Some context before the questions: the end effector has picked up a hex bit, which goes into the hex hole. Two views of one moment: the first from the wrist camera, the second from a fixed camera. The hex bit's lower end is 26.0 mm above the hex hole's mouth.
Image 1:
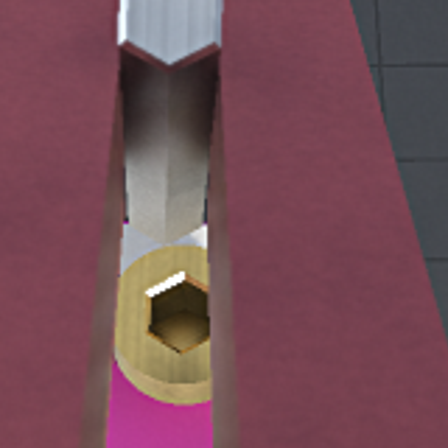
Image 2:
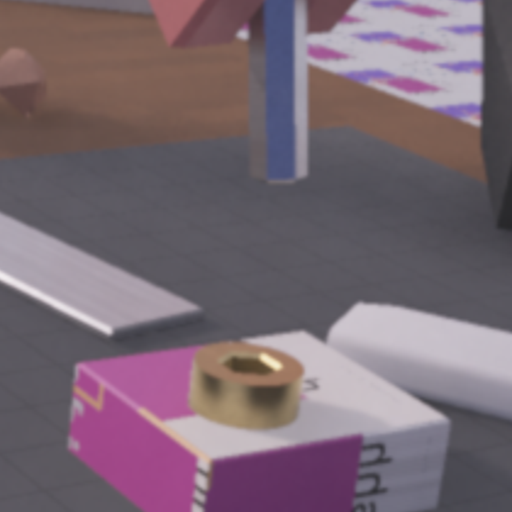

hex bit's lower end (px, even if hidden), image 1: [165, 206]
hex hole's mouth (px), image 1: [182, 313]
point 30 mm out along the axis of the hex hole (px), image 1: [174, 190]
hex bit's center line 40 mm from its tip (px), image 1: [169, 59]
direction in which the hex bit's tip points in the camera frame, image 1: [0.01, 0.31, 0.95]
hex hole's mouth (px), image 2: [248, 363]
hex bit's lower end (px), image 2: [278, 179]
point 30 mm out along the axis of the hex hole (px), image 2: [275, 150]
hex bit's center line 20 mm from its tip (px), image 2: [277, 24]
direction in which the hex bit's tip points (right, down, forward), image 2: [0.05, 0.97, 0.24]
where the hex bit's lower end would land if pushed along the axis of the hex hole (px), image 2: [255, 363]
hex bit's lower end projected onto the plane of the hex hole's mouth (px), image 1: [173, 311]
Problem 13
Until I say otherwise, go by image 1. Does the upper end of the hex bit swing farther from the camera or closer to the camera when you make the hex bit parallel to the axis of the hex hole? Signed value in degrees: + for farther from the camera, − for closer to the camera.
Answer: 10
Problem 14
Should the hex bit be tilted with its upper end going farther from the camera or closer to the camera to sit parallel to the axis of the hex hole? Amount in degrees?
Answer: farther, 10°
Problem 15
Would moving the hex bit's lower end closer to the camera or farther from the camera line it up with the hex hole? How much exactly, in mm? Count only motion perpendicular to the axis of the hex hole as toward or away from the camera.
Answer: closer, 0.3 mm
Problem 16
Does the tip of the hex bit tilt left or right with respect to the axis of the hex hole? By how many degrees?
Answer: left, 1°
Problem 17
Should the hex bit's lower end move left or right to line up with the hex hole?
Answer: right
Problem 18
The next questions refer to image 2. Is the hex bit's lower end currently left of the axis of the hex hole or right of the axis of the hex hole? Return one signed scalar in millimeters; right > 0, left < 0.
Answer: 0.8
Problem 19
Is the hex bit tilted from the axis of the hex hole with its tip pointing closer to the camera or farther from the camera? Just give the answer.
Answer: closer
